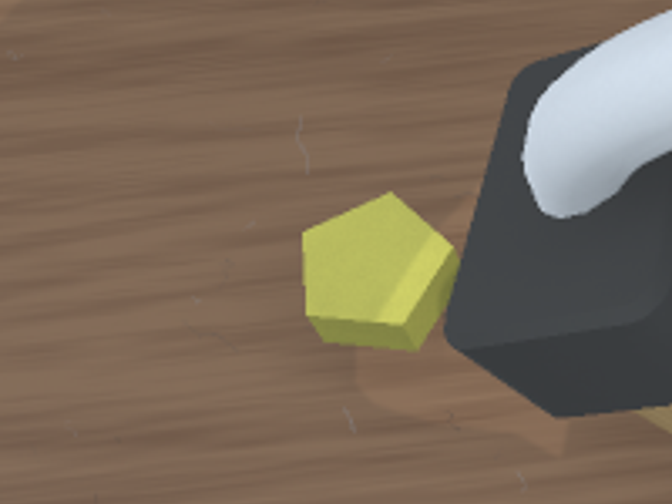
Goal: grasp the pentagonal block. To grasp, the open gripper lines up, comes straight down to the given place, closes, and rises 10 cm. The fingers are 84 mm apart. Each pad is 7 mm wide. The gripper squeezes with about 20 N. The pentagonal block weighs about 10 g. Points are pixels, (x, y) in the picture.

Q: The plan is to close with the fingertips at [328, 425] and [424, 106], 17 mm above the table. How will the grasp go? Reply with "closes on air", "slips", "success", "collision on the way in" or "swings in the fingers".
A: closes on air
